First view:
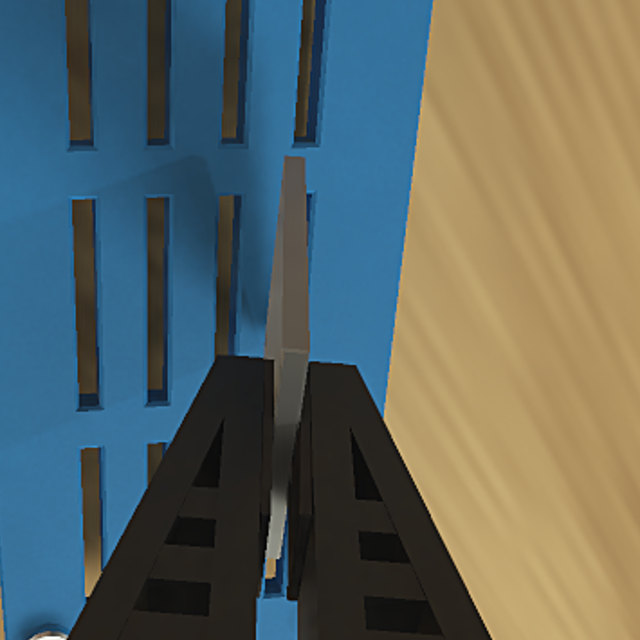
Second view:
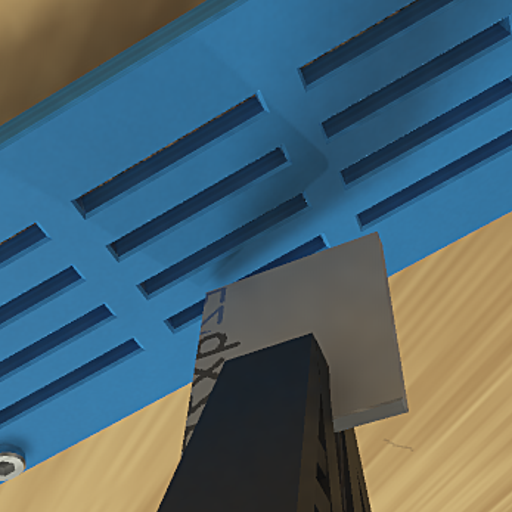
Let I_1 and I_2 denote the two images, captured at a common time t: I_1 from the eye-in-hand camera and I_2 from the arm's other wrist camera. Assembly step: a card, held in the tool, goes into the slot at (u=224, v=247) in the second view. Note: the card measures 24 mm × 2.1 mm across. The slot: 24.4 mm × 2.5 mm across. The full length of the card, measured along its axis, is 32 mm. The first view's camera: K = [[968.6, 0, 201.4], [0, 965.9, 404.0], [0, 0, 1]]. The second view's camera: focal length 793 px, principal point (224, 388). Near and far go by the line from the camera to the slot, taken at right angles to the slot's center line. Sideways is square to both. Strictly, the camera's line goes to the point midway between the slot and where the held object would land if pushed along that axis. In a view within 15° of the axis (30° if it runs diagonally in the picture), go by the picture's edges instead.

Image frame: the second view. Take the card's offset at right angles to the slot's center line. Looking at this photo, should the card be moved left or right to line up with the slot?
It should be moved left.
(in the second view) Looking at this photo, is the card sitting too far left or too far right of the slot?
It's sitting too far right.
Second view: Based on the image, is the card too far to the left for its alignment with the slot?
No
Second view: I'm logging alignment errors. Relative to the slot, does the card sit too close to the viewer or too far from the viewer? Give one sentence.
It sits too far from the viewer.
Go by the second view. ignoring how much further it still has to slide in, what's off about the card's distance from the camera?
it's too far
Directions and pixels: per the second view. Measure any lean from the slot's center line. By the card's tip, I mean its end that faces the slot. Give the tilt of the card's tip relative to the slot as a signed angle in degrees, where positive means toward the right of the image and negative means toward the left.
+15°
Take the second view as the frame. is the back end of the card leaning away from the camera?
no
